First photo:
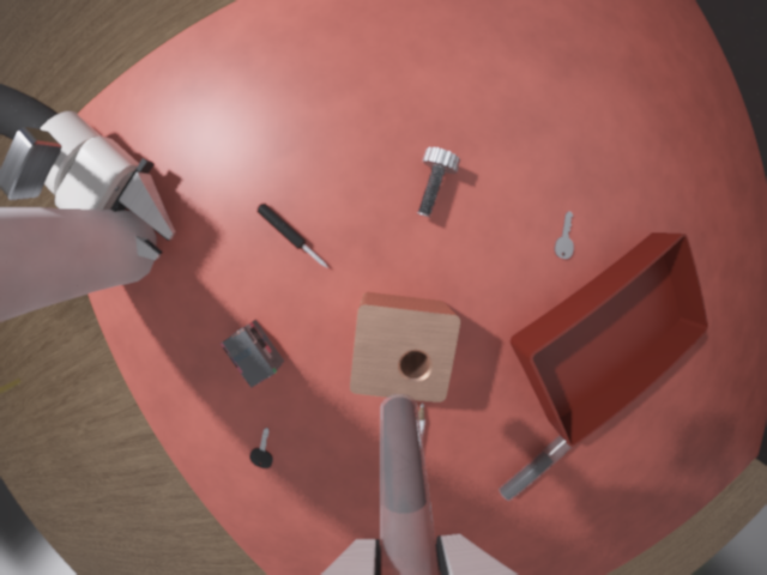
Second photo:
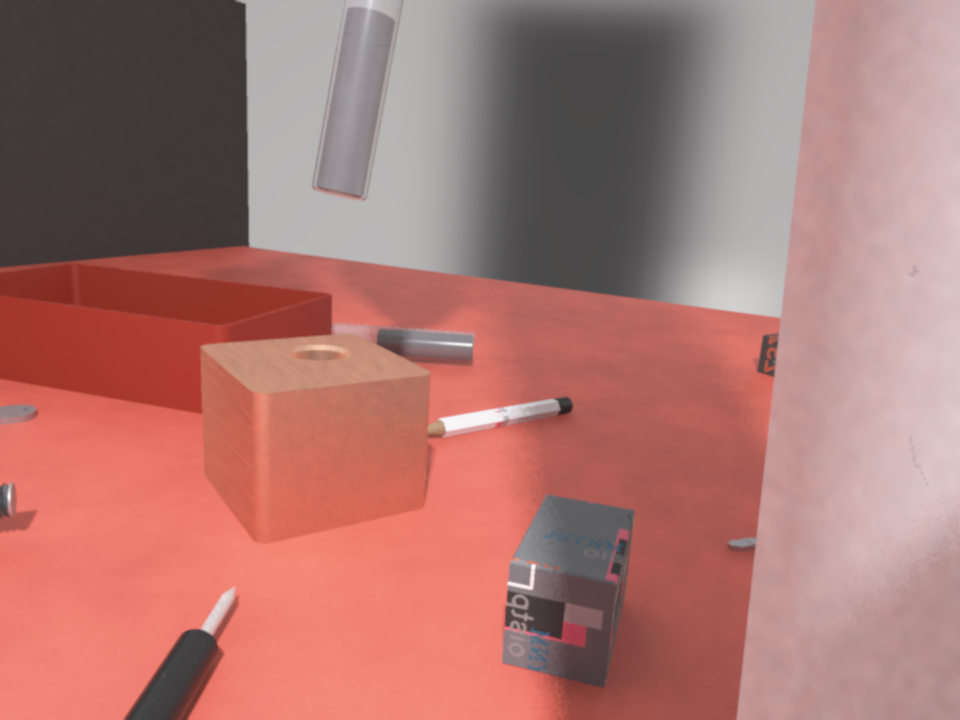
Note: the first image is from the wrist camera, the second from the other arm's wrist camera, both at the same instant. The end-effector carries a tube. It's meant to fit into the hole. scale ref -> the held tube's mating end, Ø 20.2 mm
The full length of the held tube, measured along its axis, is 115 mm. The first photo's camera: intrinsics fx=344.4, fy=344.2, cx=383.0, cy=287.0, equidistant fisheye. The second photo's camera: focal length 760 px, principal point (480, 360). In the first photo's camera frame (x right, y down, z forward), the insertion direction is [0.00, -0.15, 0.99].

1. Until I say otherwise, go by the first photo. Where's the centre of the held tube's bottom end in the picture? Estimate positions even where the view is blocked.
(398, 407)

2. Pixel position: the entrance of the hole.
(415, 365)

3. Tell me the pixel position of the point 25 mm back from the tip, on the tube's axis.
(401, 438)

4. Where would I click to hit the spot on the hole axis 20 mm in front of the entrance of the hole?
(417, 377)

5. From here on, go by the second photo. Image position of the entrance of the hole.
(319, 352)

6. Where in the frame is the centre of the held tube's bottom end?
(339, 195)

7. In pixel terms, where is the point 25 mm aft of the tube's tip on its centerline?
(351, 126)

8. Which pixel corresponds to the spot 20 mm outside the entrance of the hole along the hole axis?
(319, 303)

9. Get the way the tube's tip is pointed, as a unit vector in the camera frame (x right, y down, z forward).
[-0.20, 0.97, 0.12]

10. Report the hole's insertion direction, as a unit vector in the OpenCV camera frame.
[-0.06, 0.97, 0.25]

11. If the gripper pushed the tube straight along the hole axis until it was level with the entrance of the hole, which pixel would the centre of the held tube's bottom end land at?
(336, 360)

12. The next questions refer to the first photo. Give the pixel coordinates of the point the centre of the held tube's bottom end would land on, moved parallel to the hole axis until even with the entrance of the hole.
(395, 365)

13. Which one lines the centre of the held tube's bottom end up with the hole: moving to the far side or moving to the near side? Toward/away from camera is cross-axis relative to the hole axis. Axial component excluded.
Far side

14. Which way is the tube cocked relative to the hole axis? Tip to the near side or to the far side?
Near side

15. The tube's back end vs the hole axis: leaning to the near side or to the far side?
Far side

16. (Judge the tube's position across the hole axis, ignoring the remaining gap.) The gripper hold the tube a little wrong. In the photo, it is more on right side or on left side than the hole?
Left side

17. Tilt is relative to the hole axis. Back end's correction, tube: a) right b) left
a

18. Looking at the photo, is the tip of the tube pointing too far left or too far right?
It's pointing too far right.
